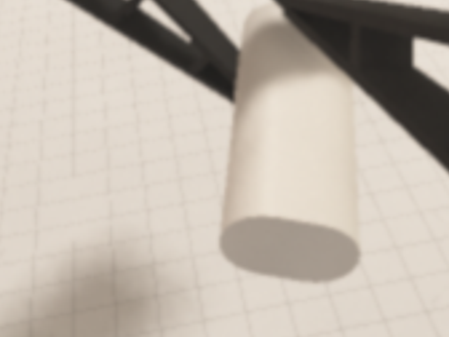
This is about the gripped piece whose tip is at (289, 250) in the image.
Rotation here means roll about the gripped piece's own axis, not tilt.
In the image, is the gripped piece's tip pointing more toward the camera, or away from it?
Toward
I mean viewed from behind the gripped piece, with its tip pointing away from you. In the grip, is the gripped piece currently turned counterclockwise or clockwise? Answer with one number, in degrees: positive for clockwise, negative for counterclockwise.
28
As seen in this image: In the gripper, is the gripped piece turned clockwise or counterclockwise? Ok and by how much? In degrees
Counterclockwise, 28°
